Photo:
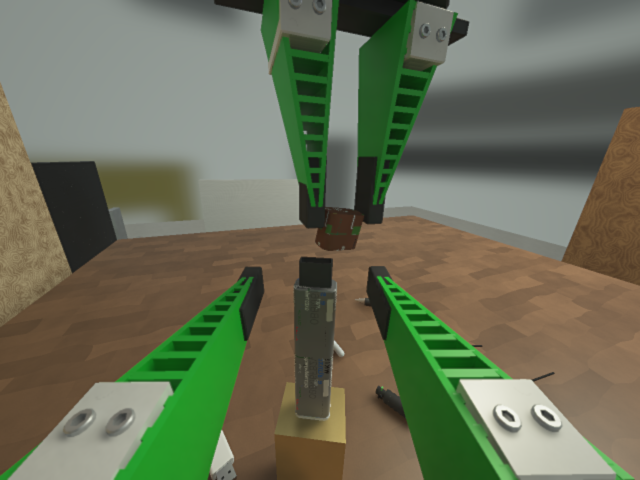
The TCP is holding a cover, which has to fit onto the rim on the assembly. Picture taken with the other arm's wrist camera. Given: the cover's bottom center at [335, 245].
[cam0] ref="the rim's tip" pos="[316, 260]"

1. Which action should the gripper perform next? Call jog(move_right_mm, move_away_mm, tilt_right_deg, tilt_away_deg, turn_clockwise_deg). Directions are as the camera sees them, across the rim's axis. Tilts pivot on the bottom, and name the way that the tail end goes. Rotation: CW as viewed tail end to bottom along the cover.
jog(-9.8, -14.0, -10, 0, 36)
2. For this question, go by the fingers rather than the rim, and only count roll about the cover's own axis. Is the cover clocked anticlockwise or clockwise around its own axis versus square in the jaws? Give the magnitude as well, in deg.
12.9° anticlockwise
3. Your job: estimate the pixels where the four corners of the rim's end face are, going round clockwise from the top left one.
[300, 256], [333, 258], [332, 264], [298, 262]
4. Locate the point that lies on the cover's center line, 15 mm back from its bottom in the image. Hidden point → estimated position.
[341, 220]
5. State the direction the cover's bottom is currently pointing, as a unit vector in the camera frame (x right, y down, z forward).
[-0.20, 0.92, 0.32]
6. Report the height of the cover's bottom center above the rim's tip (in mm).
3
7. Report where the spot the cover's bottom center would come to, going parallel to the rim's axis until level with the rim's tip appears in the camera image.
[334, 250]
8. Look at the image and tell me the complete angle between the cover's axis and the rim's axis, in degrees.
10.3
